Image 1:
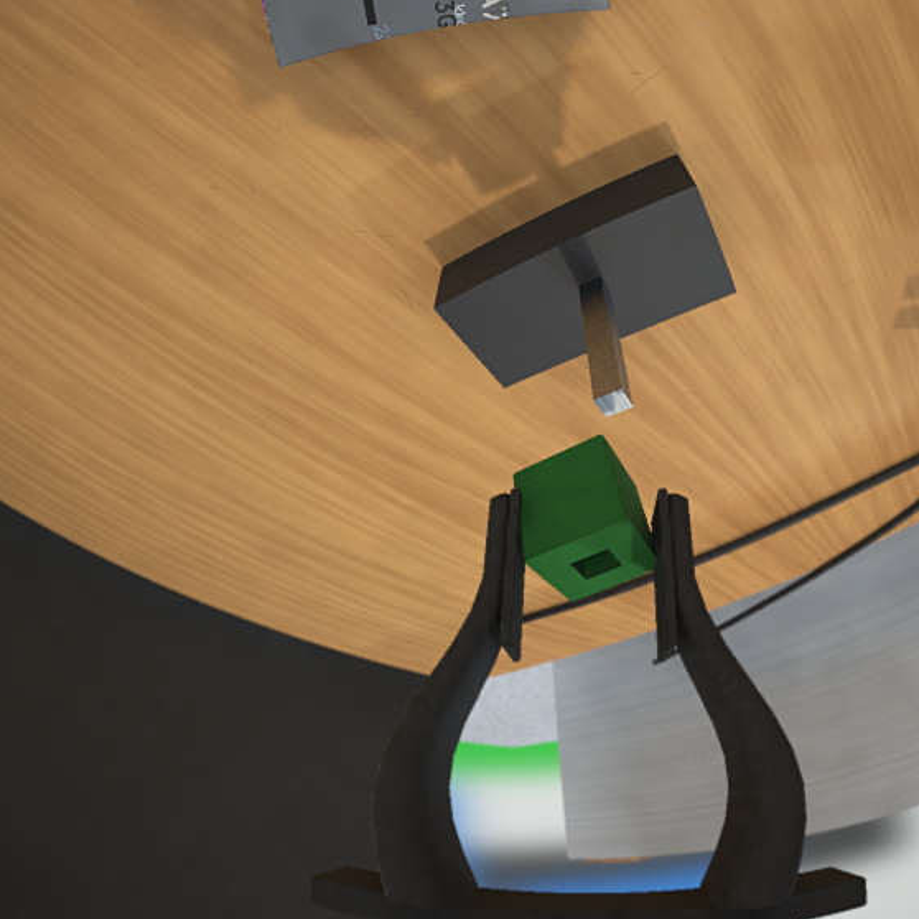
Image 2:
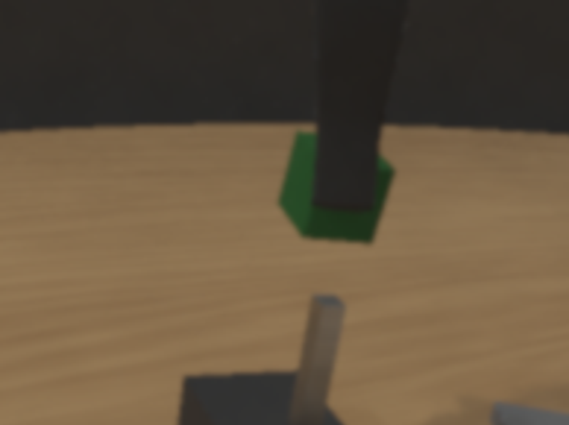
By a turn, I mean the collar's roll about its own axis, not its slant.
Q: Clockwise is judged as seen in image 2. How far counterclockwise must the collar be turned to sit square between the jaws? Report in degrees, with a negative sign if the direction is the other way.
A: -23.8
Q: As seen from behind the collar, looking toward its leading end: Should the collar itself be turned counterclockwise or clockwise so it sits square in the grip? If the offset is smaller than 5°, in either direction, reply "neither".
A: clockwise
